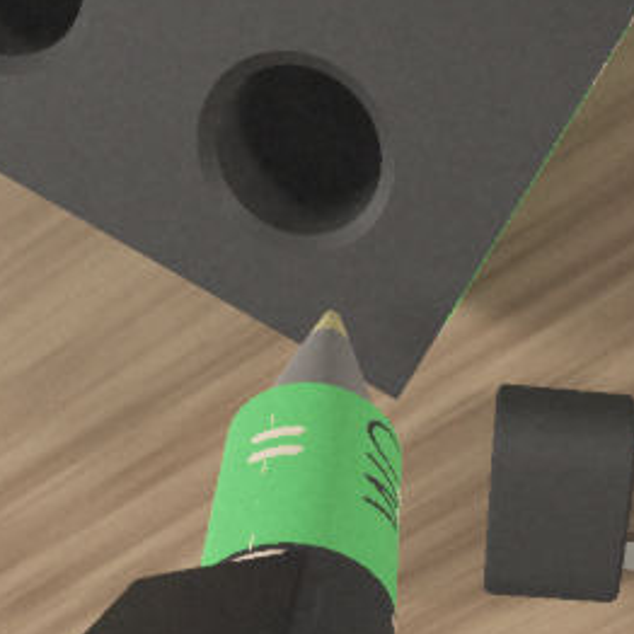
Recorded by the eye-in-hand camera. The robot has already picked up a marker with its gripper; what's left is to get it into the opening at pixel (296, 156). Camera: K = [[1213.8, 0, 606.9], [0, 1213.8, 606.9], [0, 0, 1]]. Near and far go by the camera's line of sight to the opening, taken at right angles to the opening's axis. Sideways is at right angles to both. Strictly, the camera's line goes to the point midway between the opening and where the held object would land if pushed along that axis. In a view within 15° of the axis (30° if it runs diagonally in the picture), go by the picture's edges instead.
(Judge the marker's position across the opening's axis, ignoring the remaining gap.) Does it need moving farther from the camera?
No.
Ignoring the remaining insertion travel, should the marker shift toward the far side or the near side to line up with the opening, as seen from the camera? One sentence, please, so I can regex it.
It should shift toward the near side.
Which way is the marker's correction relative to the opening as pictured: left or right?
Left
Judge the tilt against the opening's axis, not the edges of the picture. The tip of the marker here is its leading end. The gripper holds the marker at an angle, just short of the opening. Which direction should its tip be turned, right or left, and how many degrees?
Right, 9.7 degrees
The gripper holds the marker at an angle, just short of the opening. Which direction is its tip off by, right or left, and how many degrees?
Left, 9.7 degrees
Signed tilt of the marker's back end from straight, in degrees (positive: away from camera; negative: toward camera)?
+8.1°
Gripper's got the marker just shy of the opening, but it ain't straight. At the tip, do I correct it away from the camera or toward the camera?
Away
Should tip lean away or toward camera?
away
